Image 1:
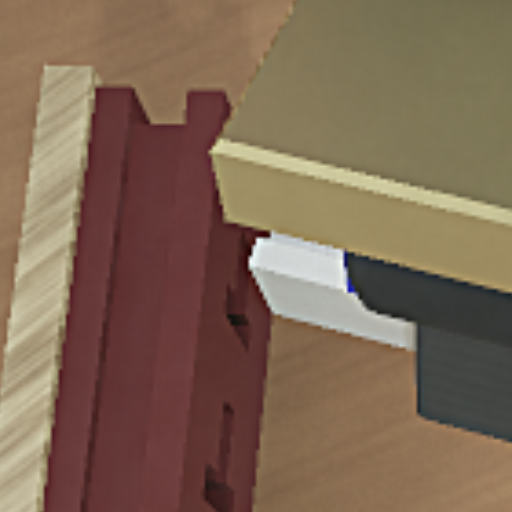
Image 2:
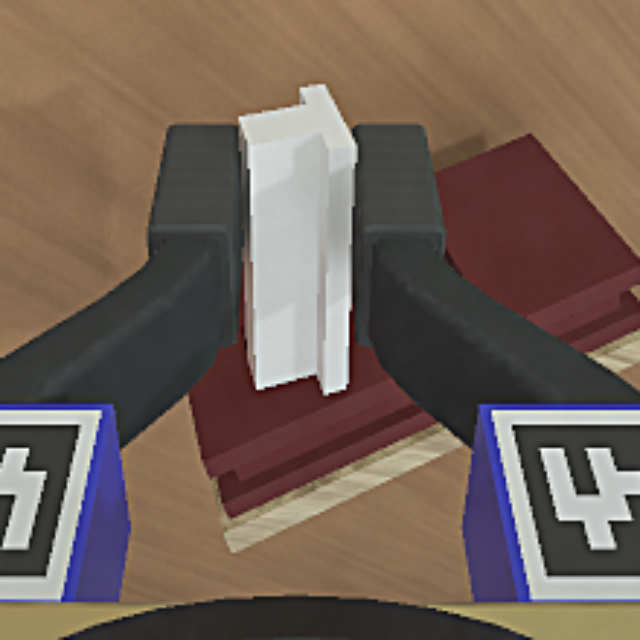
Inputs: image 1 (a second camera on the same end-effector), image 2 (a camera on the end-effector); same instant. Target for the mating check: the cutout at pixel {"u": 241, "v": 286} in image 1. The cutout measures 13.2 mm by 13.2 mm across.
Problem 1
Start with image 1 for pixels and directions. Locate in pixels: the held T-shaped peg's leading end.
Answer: (277, 242)
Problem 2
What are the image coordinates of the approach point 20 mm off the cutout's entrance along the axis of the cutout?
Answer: (390, 294)
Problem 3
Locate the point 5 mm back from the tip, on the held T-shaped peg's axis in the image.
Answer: (315, 252)
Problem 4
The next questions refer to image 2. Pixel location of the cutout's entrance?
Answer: (281, 325)
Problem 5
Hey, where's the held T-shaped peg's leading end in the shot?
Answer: (292, 361)
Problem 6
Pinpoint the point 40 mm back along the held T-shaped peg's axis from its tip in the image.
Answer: (292, 156)
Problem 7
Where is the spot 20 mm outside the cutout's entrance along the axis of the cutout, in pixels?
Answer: (252, 244)
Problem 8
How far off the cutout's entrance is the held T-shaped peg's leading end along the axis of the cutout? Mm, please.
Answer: 7 mm
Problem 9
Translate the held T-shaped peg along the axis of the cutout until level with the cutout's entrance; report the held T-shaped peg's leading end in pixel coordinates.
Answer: (303, 391)
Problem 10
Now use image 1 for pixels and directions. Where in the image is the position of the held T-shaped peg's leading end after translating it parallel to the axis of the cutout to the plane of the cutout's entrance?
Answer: (218, 240)
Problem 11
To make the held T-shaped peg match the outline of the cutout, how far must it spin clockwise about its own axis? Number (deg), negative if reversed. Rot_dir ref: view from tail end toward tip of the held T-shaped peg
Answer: -1
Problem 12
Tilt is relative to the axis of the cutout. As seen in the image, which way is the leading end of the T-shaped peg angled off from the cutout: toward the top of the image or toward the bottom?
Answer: top
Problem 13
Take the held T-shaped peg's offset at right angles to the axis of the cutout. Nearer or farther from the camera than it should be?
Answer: nearer
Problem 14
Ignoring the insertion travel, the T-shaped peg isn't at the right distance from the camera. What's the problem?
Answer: It's too close to the camera.
